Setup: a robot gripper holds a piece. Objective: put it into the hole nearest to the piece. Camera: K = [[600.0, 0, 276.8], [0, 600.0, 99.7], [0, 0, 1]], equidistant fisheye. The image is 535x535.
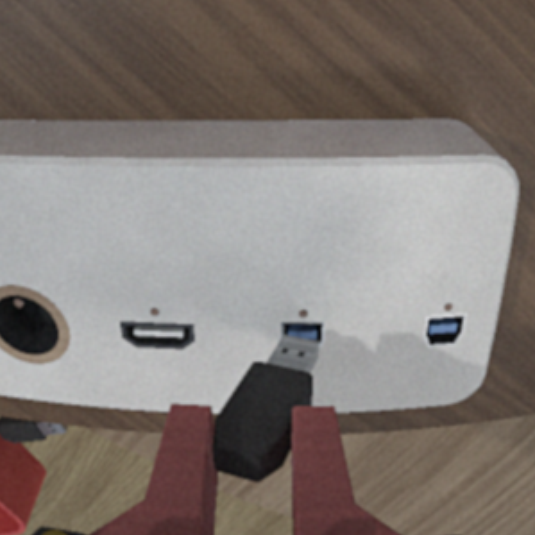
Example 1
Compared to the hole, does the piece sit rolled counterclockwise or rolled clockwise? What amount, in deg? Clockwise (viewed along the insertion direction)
0 degrees
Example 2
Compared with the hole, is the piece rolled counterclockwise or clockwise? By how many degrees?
0 degrees
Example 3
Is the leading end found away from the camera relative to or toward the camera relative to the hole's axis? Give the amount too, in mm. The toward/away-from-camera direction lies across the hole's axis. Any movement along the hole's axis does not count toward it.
0 mm
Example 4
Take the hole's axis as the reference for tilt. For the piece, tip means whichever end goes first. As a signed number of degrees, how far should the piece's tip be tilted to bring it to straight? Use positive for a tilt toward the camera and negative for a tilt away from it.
+2°
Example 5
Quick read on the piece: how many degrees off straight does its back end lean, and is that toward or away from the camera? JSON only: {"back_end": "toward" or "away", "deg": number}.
{"back_end": "toward", "deg": 2}
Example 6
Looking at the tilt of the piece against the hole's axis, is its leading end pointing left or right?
Right
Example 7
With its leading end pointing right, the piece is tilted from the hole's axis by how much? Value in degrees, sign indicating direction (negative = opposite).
20
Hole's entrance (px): (302, 337)
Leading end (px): (301, 350)
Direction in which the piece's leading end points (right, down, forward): [0.34, -0.22, 0.92]
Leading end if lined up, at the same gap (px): (303, 351)
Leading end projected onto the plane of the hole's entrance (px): (300, 336)
